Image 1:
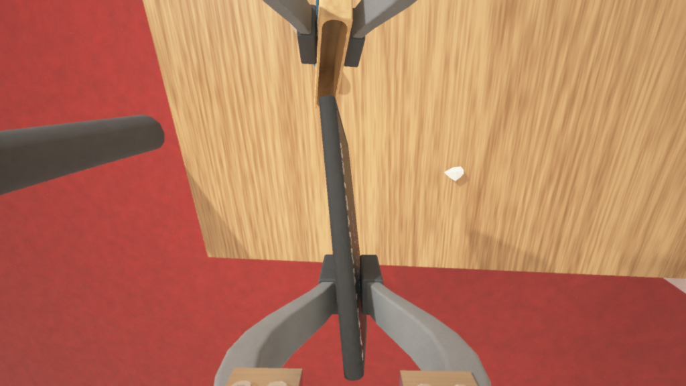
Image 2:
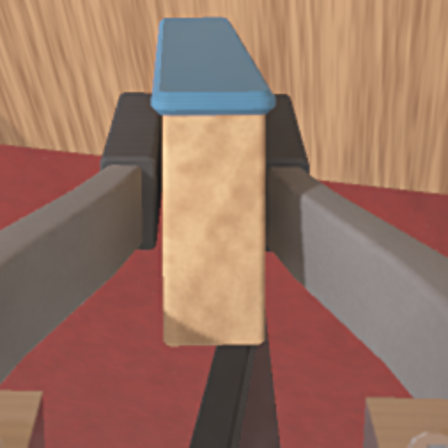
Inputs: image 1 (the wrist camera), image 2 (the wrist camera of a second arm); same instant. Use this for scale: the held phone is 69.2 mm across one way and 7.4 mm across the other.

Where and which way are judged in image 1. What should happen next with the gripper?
Swing the held phone's rear end 6 deg to the left and 3 deg toward the viewer, pivoting on its leading end. Roll it 14 deg clockwise, as seen from its rear end. Move the held phone 4.4 mm to the left and 3.4 mm toward the viewer. Then slide it straight in.
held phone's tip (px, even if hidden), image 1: (336, 126)
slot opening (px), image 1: (329, 74)
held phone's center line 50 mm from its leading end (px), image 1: (345, 217)
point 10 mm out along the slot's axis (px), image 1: (328, 90)
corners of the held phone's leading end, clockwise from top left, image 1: (319, 96), (333, 94), (347, 145), (338, 146)
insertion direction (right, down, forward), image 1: [0.01, -0.98, 0.22]
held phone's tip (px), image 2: (226, 371)
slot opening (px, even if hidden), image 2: (202, 230)
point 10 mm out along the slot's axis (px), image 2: (202, 282)
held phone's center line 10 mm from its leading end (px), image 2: (231, 419)
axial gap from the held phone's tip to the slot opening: 29.6 mm
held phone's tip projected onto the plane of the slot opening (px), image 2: (225, 223)
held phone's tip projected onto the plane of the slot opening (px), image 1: (336, 78)
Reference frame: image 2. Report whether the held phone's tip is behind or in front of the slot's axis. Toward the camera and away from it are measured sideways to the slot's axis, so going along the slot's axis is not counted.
behind
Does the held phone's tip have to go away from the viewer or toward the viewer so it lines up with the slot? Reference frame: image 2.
toward
